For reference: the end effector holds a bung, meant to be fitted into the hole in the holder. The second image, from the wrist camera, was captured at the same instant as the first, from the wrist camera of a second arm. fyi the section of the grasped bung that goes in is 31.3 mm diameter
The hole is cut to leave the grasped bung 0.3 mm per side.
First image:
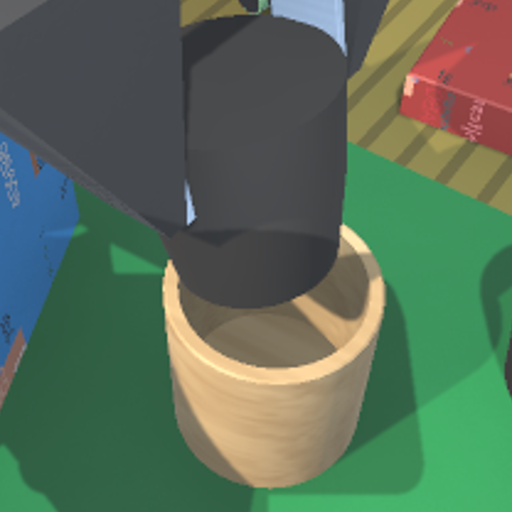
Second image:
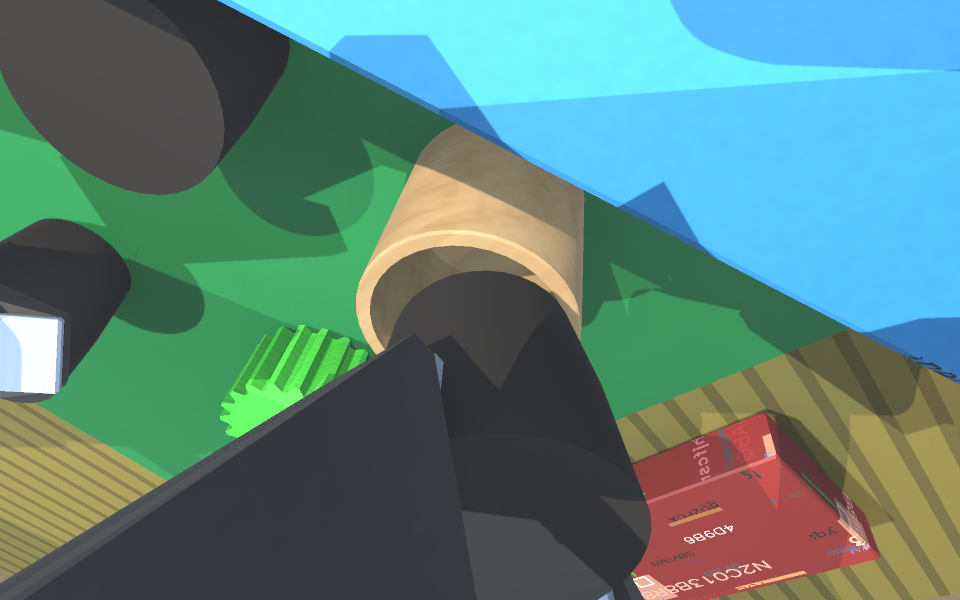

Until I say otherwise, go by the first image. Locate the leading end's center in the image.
(255, 246)

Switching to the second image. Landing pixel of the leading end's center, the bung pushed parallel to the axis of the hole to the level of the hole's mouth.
(488, 318)

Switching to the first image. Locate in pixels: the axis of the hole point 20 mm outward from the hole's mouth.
(278, 206)

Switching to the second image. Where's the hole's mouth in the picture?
(466, 327)

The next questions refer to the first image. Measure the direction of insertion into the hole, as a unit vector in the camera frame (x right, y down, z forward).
[0.01, 0.66, 0.75]

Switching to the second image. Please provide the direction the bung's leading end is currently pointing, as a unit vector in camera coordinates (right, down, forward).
[-0.03, -0.56, 0.83]

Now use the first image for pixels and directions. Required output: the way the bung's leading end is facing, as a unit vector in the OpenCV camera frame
[0.15, 0.75, 0.64]

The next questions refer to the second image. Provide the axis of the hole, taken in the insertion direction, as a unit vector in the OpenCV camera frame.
[0.14, -0.64, 0.76]

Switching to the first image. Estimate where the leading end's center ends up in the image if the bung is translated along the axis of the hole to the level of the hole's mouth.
(254, 270)

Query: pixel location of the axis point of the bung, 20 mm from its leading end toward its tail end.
(238, 149)

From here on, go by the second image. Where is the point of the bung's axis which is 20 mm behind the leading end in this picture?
(487, 449)

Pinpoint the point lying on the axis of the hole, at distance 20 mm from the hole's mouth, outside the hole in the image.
(442, 425)

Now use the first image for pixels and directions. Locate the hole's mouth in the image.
(273, 284)

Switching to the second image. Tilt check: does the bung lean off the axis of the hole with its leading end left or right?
left

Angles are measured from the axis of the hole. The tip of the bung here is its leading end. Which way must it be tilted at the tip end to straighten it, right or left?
right

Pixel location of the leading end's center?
(482, 347)

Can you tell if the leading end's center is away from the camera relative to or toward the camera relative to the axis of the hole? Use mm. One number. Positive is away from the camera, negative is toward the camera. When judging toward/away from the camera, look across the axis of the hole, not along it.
-2.8

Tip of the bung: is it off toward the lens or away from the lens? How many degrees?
Away from the lens, 7°

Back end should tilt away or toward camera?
away

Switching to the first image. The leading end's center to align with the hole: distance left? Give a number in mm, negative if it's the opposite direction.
-3.3

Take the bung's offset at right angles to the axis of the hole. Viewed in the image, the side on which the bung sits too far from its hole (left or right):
Left
